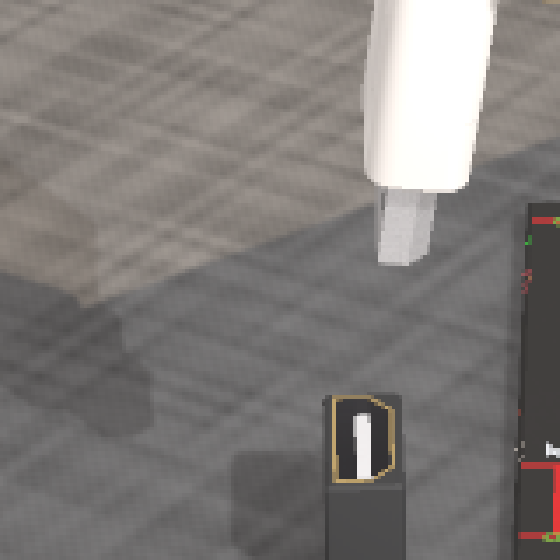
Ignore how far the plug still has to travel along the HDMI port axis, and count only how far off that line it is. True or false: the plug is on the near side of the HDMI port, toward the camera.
True
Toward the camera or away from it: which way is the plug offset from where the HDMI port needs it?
Toward
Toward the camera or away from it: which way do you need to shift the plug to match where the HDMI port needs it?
Away
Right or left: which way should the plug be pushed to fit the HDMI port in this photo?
It should be pushed to the left.
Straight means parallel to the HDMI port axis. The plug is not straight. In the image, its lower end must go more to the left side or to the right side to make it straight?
right
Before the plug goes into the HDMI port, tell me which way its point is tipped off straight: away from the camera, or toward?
Away
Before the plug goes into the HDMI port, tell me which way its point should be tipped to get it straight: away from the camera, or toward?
Toward
